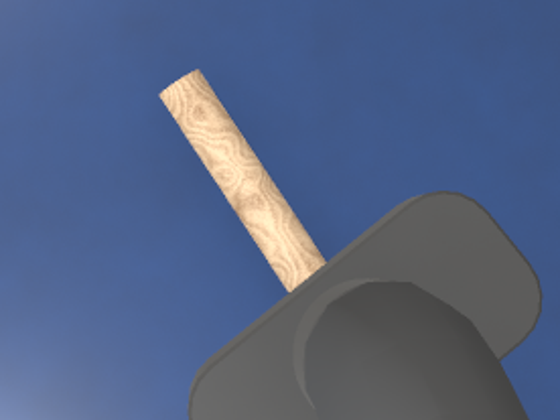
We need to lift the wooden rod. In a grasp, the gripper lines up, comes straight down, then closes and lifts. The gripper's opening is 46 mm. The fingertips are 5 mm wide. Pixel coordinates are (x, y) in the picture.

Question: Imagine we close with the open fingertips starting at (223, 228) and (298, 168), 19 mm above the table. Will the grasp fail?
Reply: Yes.
